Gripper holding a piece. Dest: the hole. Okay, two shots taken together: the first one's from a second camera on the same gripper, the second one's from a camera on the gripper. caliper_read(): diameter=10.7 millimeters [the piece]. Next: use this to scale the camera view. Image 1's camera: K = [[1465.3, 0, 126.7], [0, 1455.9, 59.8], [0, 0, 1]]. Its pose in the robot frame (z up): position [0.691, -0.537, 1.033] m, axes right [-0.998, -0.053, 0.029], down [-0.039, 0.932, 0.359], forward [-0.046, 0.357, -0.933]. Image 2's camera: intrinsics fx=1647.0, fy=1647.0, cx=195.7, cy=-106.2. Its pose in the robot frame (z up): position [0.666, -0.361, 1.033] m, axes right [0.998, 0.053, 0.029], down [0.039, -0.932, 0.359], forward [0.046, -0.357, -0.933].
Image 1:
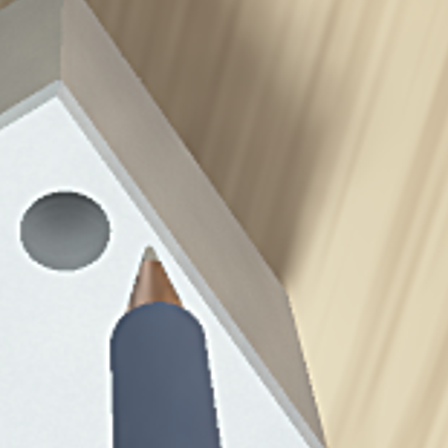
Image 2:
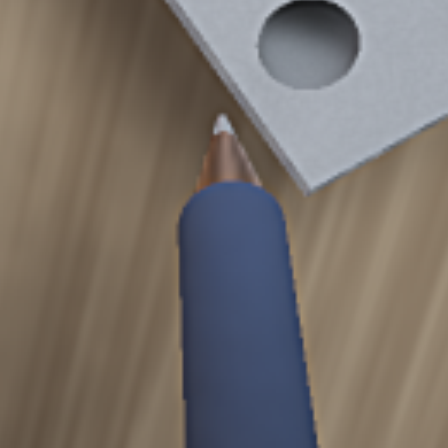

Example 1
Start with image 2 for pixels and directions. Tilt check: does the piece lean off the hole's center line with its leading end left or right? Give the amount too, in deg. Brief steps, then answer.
Leading end at (222, 119)
50 mm back along its center line: (248, 414)
If it were straight, that would be at (248, 414)
The difference has a component of 0.0 px right
At about 12.08 px/mm, that's 0.0 / 12.08 = 0.0 mm
Its rear end leans asin(0.0 / 50) = 0° that way
Answer: 0 degrees
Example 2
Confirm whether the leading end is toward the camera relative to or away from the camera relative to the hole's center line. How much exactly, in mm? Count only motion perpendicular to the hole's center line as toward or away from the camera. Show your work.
Image 2: leading end at (222, 119), hole at (308, 44)
Image 1: leading end at (149, 249), hole at (65, 231)
Let g be the gap along the axis, d the offset away from image 2's camera, and s the offset to the right in image 2
s ≈ -11.0 mm
In image 2 it looks 6.2 mm out along the axis: 0.45 g + 0.89 d + 0.06 s = 6.2
In image 1 it looks 2.0 mm out along the axis: 0.47 g - 0.87 d + 0.16 s = 2.0
Solving: g = 11.5 mm, d = 1.9 mm
Answer: Away, 1.9 mm
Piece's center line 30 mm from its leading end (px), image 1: (161, 385)
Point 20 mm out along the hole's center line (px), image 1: (63, 309)
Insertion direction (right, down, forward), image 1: [-0.03, -0.36, 0.93]
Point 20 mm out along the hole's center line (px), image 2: (326, 128)
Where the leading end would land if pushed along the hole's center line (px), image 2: (217, 72)
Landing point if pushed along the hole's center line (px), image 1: (145, 207)
